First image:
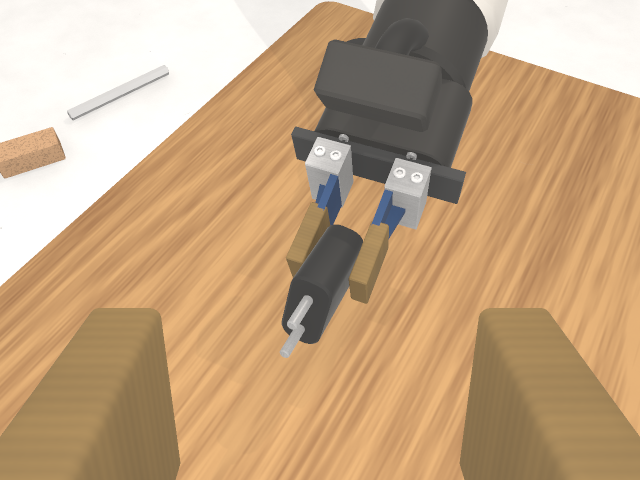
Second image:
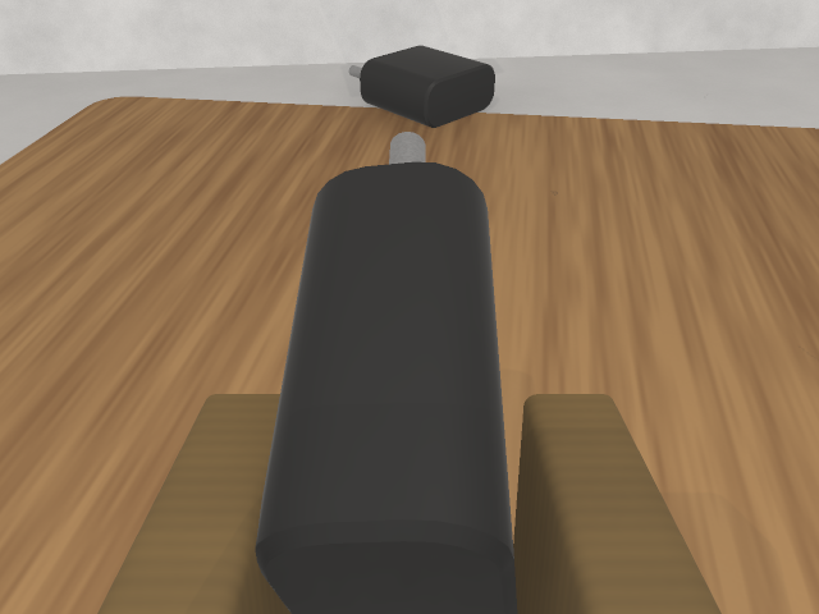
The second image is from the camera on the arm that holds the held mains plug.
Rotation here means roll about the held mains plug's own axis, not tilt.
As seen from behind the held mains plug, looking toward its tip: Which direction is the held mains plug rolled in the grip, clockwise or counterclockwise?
Counterclockwise
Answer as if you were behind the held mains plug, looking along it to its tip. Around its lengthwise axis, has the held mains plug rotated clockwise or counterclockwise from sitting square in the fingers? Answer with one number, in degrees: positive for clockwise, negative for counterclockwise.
-8
